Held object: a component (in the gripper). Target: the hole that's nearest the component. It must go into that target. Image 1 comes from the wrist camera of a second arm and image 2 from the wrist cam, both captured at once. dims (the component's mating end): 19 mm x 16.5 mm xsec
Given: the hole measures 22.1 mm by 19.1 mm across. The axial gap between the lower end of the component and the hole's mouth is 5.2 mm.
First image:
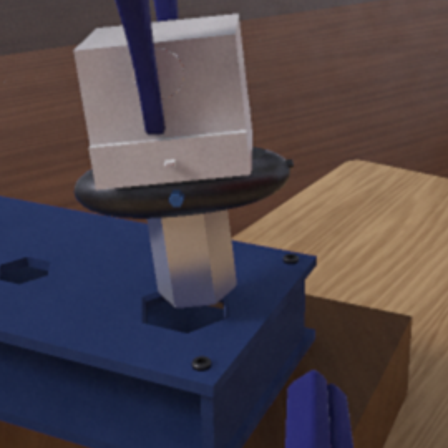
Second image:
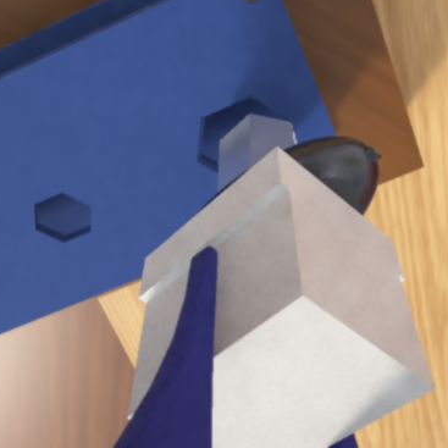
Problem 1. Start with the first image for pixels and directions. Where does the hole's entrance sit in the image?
[185, 306]
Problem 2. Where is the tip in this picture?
[197, 290]
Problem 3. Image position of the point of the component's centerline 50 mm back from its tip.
[169, 90]
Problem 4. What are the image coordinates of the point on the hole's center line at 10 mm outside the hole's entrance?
[183, 270]
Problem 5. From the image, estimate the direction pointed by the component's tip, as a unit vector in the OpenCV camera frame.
[0.10, 0.95, 0.31]
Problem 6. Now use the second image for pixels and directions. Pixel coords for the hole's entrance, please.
[243, 141]
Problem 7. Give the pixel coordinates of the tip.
[260, 146]
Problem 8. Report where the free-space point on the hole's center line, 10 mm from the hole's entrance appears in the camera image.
[248, 164]
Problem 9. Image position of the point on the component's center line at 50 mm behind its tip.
[272, 324]
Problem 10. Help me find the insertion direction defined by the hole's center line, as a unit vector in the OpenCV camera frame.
[-0.10, -0.50, 0.86]
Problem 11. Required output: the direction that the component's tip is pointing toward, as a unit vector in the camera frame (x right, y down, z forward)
[0.00, -0.54, 0.84]
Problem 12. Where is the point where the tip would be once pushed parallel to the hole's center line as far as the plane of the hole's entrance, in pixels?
[257, 135]
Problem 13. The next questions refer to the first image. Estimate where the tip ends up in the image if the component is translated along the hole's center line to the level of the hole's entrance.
[198, 309]
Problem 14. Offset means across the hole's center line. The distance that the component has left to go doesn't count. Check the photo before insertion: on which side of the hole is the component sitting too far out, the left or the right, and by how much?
The right, 3.2 mm
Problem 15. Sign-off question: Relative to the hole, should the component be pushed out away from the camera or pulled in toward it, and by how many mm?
Out away from the camera, 1.7 mm
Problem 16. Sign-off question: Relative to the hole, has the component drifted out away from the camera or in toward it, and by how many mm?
In toward the camera, 1.7 mm
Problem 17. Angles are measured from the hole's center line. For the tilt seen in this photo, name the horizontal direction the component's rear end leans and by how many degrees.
Left, 5°
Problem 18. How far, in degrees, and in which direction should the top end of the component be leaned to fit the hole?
5° to the right
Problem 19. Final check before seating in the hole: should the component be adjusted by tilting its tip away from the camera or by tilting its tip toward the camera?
It should be adjusted by tilting its tip 3° away from the camera.
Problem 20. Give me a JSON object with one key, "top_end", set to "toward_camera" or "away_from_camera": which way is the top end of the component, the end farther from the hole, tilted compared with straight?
{"top_end": "away_from_camera"}
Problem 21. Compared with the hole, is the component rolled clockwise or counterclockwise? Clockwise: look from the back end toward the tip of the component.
counterclockwise
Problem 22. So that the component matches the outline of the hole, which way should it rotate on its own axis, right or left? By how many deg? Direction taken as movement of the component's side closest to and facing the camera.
left, 23°
